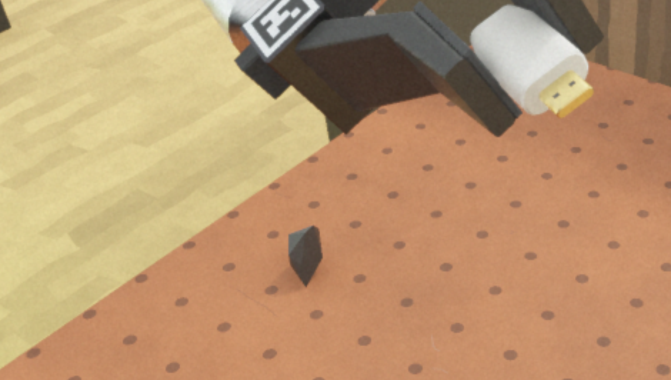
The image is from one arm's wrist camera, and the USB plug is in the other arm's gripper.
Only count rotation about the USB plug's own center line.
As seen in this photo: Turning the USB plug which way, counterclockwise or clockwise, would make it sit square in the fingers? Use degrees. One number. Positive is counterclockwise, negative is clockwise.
7
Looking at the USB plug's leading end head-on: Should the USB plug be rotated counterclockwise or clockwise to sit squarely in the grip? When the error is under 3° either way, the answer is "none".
Counterclockwise
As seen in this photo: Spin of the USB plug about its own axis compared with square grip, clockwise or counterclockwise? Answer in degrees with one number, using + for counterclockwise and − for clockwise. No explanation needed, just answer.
-7
